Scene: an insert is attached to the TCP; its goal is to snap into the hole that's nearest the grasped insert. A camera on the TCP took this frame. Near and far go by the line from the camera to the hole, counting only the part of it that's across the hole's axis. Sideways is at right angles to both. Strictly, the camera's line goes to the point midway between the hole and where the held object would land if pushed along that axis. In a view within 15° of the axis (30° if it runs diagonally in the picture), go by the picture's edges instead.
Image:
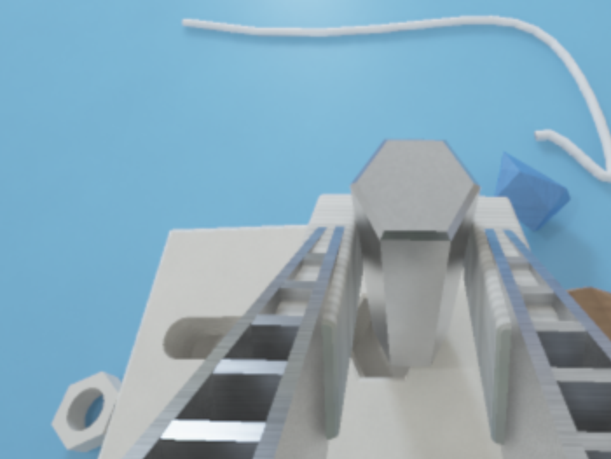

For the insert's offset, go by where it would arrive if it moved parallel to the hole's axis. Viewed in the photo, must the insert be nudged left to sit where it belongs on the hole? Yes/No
Yes
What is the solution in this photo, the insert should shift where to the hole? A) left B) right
A
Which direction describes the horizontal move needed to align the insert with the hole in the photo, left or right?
Left
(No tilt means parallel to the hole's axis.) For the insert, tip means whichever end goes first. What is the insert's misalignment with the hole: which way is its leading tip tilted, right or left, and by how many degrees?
Left, 6 degrees
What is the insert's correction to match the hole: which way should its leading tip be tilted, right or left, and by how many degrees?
Right, 6 degrees
